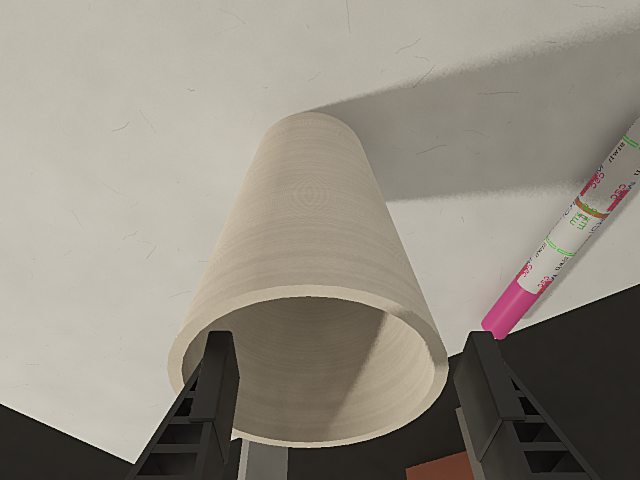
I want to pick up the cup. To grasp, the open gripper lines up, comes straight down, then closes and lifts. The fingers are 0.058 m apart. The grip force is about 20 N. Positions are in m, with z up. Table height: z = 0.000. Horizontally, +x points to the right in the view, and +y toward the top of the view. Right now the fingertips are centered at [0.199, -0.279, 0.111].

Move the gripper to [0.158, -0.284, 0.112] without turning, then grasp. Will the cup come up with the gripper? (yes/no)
yes
